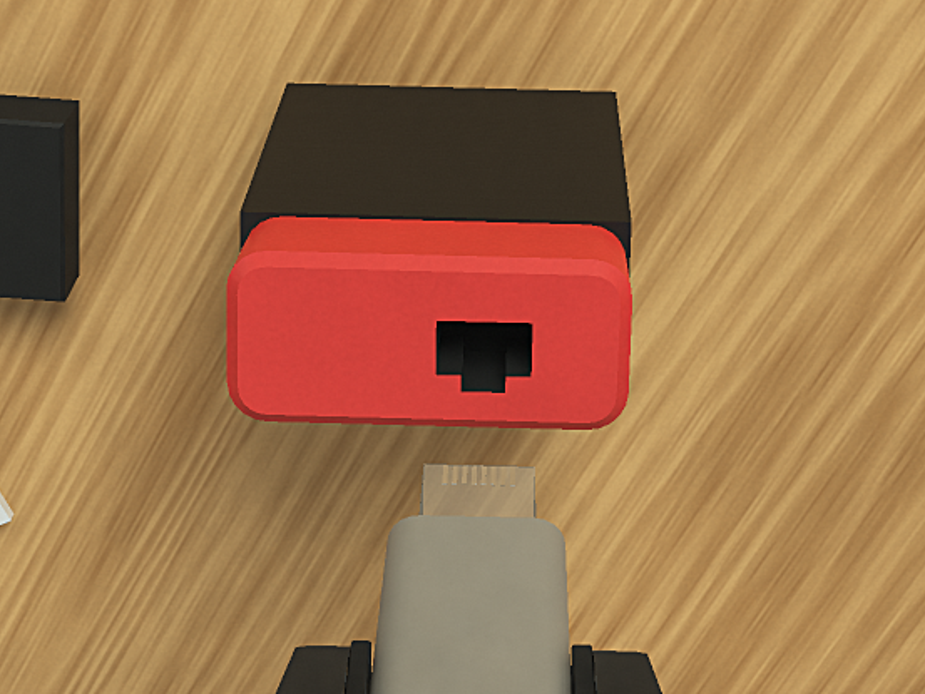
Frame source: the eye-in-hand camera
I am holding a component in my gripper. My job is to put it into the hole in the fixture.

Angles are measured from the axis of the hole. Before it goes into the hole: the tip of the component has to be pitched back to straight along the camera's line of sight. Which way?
Away from the lens

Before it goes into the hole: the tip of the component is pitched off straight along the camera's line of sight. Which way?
Toward the lens

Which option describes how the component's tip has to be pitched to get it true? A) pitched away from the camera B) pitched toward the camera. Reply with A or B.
A

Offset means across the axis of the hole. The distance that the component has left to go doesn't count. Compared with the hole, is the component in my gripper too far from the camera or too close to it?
It's too close to the camera.
